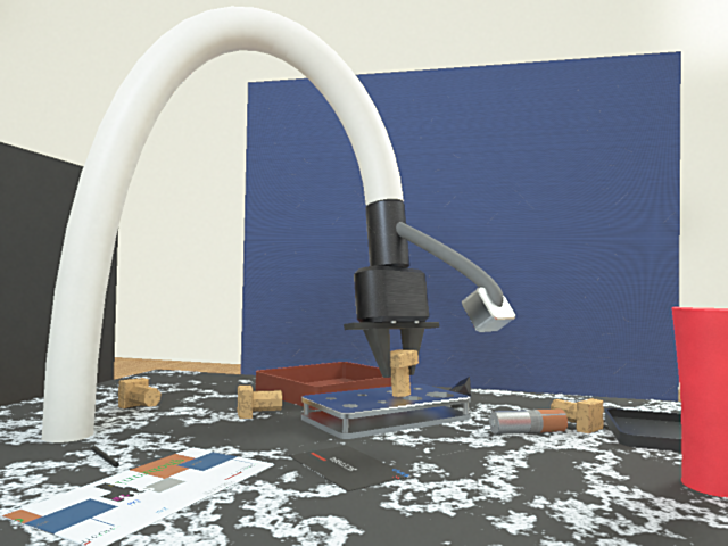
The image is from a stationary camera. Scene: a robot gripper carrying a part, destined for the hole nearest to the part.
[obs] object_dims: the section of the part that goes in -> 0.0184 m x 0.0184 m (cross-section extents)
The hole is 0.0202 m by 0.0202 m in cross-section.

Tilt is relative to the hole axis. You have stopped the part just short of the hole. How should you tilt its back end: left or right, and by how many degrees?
Right, 6°

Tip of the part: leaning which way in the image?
Right

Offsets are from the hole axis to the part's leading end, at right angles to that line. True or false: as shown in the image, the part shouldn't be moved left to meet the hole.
True

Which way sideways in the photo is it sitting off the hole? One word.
left

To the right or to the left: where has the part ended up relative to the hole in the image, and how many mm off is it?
To the left, 11 mm
